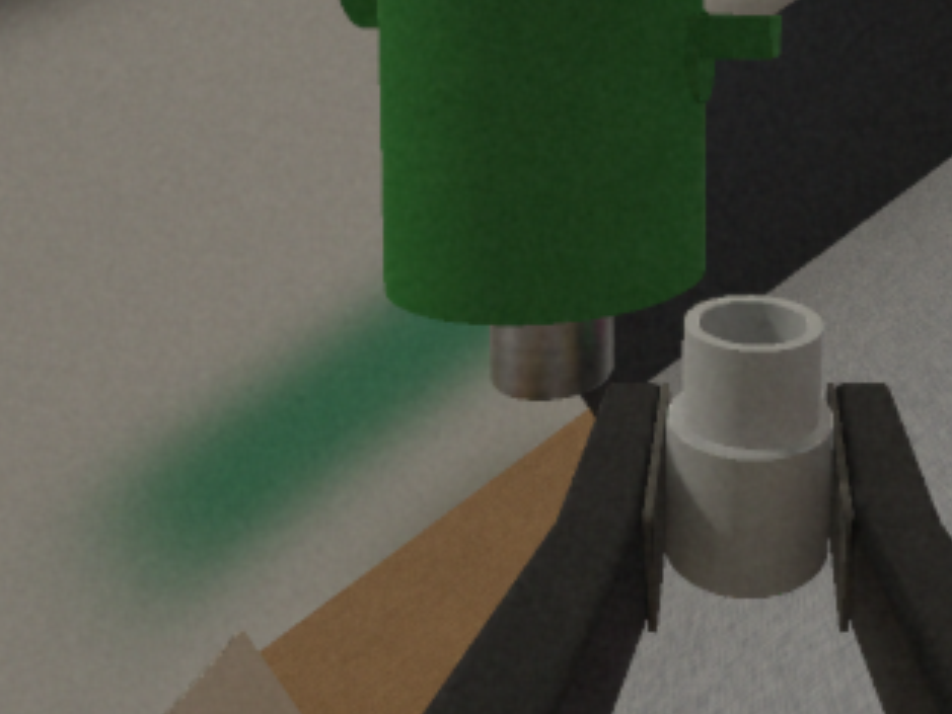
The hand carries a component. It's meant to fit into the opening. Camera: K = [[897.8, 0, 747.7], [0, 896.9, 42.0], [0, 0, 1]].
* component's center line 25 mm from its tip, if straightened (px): [556, 69]
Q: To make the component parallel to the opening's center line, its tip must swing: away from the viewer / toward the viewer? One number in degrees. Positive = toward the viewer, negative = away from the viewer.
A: -2
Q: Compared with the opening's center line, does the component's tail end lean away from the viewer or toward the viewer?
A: away
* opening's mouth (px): [753, 321]
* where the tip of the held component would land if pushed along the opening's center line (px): [551, 406]
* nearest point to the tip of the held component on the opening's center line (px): [754, 295]
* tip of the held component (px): [552, 375]
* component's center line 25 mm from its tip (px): [548, 68]
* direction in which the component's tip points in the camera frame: [0.00, 1.00, 0.05]
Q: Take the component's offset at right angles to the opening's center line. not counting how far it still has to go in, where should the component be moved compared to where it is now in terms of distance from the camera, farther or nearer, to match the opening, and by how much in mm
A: farther, 17.3 mm
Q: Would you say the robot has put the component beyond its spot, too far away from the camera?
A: No
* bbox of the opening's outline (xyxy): [699, 300, 808, 344]
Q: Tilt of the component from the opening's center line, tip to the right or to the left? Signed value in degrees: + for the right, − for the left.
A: 2
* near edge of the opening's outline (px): [758, 344]
